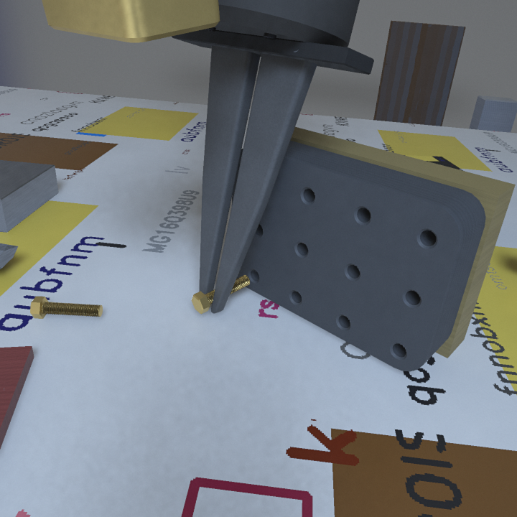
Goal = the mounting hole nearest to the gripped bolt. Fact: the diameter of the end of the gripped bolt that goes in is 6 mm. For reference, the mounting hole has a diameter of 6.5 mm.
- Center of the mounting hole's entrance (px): (253, 276)
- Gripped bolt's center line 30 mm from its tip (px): (199, 303)
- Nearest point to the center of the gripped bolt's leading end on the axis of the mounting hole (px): (246, 279)
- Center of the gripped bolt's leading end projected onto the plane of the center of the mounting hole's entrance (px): (254, 276)
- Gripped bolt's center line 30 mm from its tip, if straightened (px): (204, 300)
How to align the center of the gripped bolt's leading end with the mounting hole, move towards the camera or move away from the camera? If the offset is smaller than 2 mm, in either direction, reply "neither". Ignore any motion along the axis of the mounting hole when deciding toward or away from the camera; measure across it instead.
neither
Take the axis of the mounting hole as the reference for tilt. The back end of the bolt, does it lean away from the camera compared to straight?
Yes
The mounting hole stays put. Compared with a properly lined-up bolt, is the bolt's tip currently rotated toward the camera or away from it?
The tip is rotated 11.0° toward the camera.
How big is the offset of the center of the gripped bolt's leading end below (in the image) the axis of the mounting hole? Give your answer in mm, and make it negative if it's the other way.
0.1
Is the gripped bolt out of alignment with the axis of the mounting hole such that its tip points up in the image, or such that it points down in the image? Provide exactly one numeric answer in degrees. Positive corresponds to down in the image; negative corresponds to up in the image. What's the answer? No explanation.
-0.1
